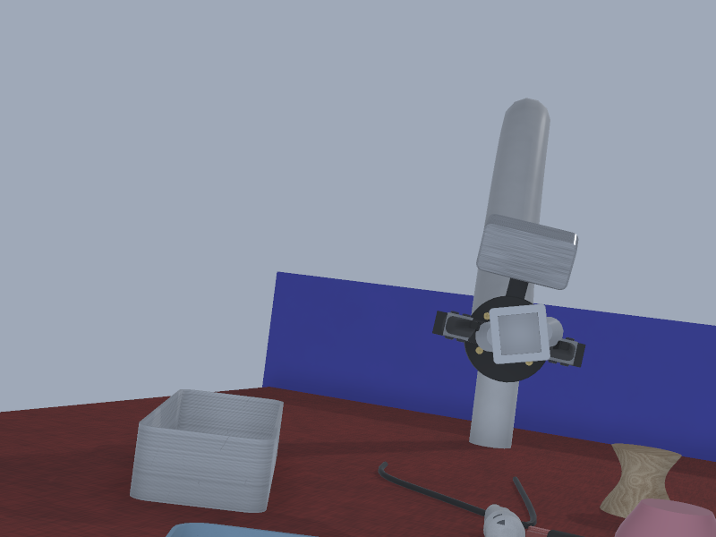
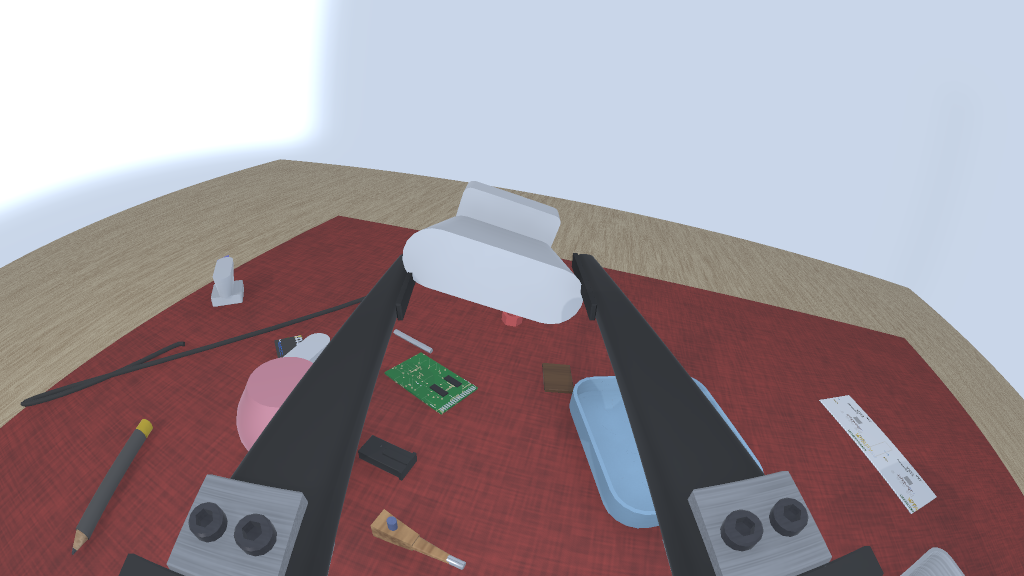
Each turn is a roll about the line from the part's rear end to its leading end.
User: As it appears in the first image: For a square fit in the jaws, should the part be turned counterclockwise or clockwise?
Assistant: Clockwise
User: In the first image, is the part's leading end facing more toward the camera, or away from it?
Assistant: Toward
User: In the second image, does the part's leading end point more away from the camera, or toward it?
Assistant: Away
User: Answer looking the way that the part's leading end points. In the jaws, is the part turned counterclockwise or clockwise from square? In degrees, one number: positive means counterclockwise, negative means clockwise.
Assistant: -18
